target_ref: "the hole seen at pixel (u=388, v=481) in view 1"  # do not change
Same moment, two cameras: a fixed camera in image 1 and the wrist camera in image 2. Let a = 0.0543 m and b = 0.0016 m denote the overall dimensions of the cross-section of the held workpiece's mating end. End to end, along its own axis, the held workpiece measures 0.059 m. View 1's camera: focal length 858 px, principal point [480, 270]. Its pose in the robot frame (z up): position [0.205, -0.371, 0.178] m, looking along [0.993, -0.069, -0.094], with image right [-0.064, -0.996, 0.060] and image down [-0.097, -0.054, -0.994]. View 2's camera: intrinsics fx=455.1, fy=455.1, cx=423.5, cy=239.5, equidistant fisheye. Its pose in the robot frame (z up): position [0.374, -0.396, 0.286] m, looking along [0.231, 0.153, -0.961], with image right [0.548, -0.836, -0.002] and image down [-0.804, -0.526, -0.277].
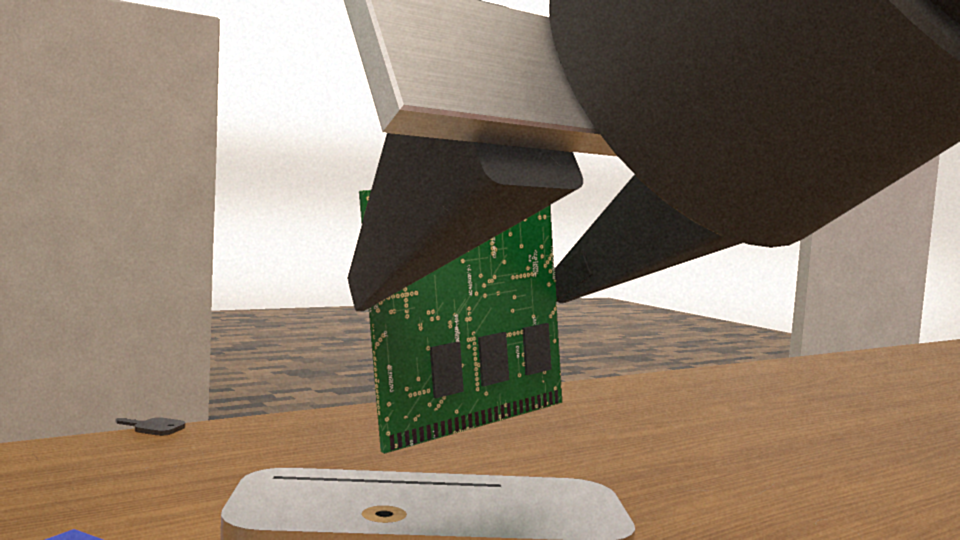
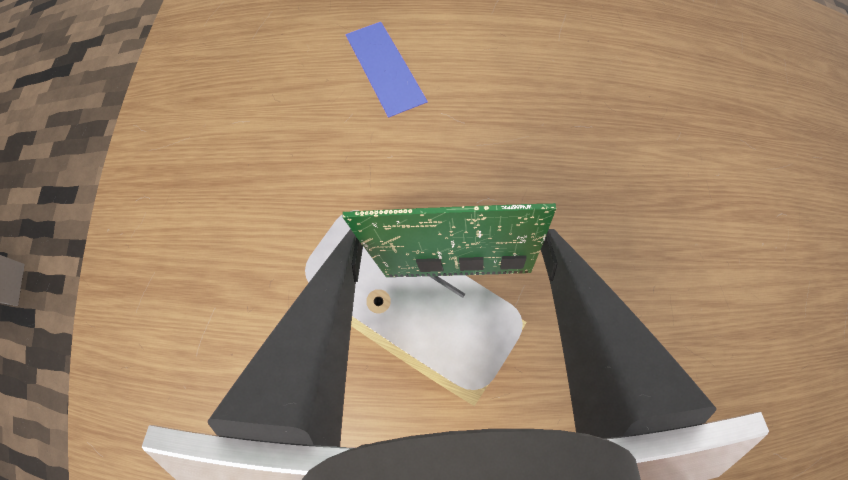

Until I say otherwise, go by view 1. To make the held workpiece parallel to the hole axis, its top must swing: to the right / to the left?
right

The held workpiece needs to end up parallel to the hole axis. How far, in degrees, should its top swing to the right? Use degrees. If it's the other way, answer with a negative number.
7
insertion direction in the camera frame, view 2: [0.00, 0.28, 0.96]
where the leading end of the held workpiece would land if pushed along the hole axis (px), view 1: [475, 480]
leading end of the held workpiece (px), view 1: [478, 426]

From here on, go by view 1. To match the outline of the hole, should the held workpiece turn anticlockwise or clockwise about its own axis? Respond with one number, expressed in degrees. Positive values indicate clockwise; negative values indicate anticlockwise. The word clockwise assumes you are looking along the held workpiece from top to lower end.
33
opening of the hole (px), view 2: [407, 259]
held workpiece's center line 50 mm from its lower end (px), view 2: [450, 223]

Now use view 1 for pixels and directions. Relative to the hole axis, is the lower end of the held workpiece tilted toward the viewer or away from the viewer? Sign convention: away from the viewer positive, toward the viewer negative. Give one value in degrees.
1

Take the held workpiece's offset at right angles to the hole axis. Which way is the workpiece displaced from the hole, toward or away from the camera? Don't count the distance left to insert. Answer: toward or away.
away

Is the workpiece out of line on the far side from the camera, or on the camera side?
On the far side from the camera, 4.0 mm.
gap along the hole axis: 13.6 mm
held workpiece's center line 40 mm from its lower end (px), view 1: [466, 264]
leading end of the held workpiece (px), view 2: [458, 273]
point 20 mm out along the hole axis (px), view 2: [405, 246]
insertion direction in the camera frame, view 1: [-0.06, 0.99, 0.09]
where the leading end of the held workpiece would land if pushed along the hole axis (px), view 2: [455, 280]
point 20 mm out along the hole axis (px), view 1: [392, 400]
